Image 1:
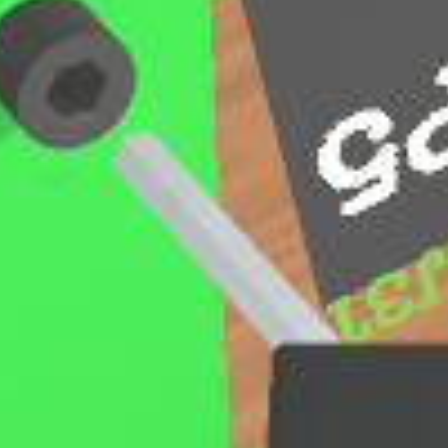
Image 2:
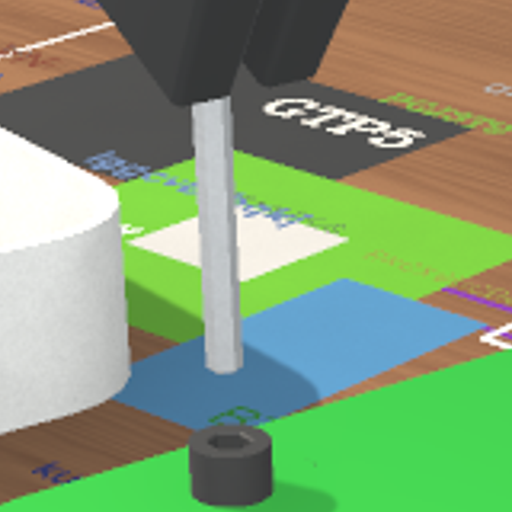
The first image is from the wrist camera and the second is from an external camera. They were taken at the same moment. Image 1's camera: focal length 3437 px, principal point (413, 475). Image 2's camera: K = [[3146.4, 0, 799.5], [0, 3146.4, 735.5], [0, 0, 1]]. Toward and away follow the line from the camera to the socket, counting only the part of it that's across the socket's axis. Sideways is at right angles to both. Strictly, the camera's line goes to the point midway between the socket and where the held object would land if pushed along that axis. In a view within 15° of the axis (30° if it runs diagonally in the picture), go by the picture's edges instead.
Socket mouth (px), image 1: (77, 92)
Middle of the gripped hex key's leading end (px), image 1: (136, 153)
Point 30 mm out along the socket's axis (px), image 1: (343, 391)
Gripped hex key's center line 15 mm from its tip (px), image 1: (268, 301)
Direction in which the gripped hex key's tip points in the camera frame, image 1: [-0.50, -0.56, 0.66]
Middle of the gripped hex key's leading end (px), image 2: (224, 368)
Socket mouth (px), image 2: (229, 440)
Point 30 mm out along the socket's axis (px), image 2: (213, 109)
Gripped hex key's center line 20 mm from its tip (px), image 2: (213, 145)
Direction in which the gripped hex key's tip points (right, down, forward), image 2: [-0.04, 0.87, 0.49]
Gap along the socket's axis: 6.8 mm
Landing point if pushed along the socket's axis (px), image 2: (228, 439)
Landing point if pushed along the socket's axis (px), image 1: (80, 91)
